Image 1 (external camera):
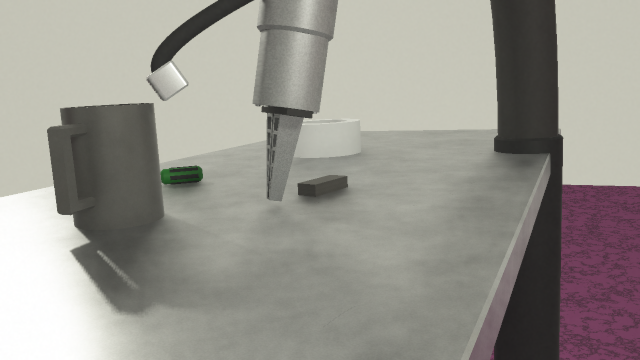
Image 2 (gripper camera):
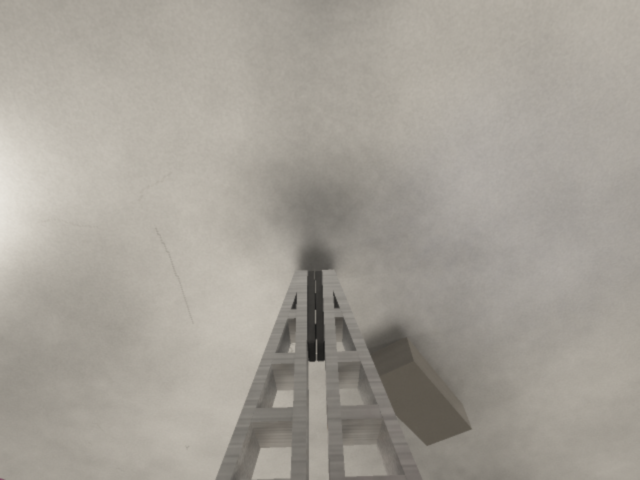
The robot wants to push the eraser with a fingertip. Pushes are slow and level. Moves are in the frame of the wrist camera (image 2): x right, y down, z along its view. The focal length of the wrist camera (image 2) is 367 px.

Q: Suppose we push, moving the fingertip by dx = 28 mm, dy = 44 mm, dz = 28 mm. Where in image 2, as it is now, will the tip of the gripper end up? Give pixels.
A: [385, 381]

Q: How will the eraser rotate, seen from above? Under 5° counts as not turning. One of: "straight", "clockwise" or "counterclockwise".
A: counterclockwise

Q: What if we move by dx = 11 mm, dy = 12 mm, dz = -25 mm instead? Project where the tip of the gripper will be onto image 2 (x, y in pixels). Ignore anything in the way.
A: [356, 338]

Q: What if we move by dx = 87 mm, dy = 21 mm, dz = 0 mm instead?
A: [582, 344]

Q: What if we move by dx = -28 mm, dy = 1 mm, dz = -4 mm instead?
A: [226, 286]
